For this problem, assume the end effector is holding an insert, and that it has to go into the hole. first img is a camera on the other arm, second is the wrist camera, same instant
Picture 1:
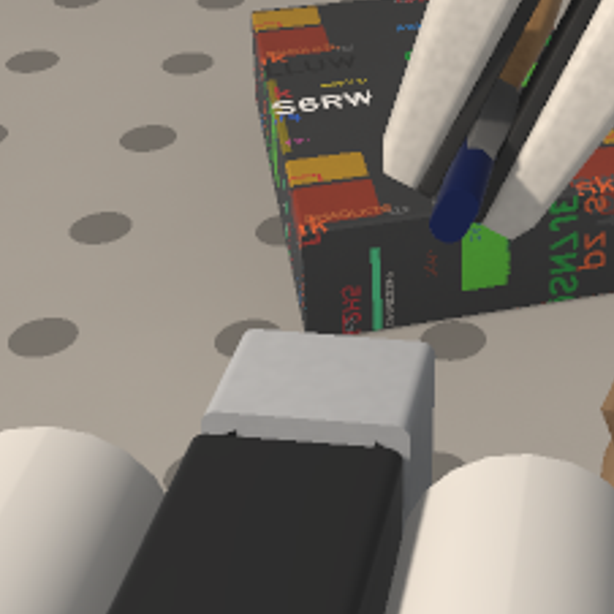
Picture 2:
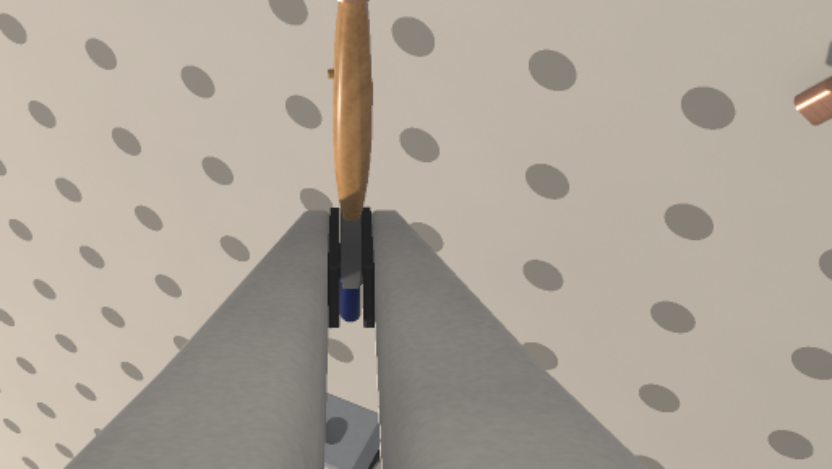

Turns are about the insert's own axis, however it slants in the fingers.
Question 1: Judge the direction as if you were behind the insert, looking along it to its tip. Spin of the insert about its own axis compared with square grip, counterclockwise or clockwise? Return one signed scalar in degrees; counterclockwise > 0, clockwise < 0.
0
